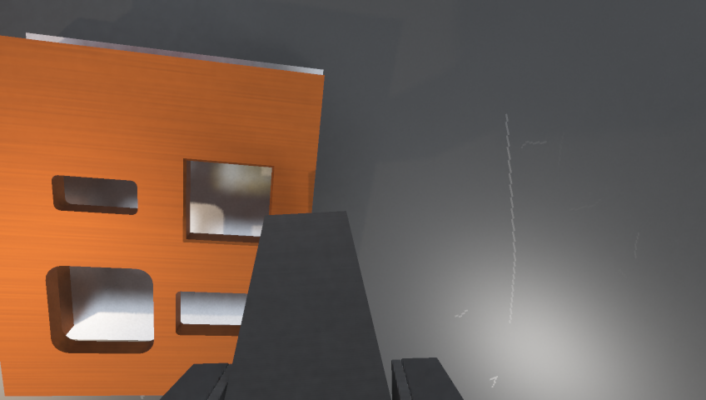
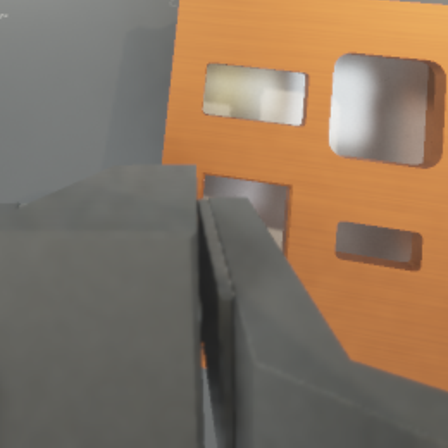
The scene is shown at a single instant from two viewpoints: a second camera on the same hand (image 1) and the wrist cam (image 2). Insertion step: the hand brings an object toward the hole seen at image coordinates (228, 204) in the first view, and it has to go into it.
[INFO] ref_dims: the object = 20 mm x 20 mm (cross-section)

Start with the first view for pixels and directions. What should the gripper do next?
Swing the object's back end 6 degrees toward the camera, pivoting on its tip. Roll it 8 degrees clockwise, as seen from its back end. Move the object 22 mm left and 4 mm toward the camera. Then guide it straight in.

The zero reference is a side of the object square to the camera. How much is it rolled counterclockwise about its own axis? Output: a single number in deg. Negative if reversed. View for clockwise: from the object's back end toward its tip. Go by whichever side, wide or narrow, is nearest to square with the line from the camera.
+2
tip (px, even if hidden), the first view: (308, 248)
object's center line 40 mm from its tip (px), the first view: (309, 357)
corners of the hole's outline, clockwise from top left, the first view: (185, 160), (271, 168), (266, 244), (185, 240)
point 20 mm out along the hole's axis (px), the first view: (217, 228)
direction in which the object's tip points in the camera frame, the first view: [-0.10, -0.38, 0.92]
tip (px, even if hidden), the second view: (156, 207)
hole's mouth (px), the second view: (243, 224)
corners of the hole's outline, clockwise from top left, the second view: (205, 175), (290, 187), (283, 276), (196, 261)
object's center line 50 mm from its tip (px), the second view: (125, 268)
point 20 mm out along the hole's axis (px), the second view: (248, 250)
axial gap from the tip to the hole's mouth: 16 mm
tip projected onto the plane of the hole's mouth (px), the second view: (164, 192)
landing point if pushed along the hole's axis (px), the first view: (305, 226)

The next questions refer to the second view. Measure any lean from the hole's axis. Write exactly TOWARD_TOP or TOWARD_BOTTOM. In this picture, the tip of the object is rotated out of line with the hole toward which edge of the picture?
TOWARD_BOTTOM

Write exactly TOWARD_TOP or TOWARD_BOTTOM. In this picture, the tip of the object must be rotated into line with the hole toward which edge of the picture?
TOWARD_TOP
